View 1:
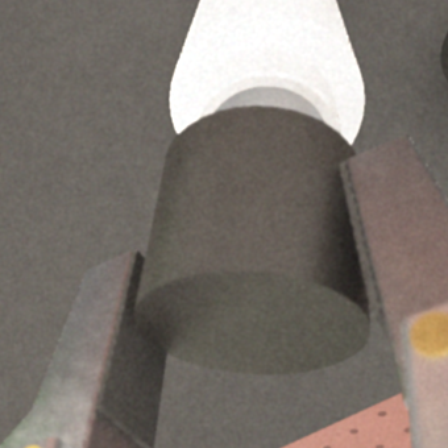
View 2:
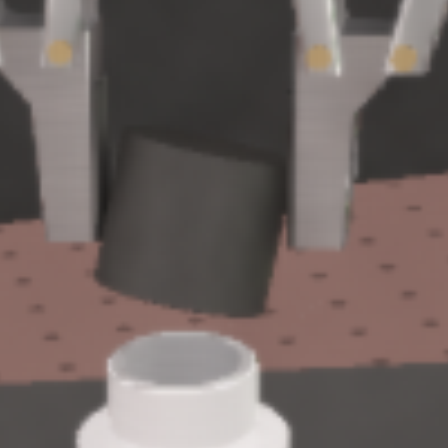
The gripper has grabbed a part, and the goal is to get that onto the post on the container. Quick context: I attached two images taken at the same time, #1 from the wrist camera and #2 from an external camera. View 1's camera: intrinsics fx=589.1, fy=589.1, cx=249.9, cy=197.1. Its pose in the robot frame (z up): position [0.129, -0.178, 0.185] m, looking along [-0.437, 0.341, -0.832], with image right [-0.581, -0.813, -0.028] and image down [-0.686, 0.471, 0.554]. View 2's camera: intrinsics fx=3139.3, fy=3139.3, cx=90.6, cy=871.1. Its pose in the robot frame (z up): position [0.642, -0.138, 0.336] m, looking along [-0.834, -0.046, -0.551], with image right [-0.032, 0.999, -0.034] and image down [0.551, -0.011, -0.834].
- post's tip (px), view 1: (266, 143)
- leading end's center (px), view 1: (261, 175)
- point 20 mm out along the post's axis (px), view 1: (265, 202)
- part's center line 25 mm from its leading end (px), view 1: (252, 308)
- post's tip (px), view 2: (181, 360)
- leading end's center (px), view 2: (178, 296)
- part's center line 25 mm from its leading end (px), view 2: (206, 163)
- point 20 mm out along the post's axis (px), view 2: (179, 262)
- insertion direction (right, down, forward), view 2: [0.03, 0.83, 0.55]
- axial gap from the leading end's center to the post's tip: 13.8 mm
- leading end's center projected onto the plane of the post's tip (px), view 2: (180, 363)
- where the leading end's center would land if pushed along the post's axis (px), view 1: (262, 137)
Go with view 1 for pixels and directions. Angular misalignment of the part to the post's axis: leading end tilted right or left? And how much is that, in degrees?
right, 2°
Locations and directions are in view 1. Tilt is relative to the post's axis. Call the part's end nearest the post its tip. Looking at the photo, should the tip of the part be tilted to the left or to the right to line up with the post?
To the left.
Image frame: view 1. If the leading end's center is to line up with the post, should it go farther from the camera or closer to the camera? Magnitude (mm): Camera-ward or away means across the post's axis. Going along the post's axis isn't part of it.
farther, 1.4 mm
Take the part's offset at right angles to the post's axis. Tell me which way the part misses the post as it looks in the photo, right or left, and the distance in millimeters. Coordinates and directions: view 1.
Left, 0.7 millimeters
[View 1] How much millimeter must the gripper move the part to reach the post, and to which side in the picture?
0.7 mm to the right
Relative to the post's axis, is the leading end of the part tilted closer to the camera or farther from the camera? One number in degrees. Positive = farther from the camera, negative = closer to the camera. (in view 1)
-19
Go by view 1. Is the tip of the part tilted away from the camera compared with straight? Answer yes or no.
no
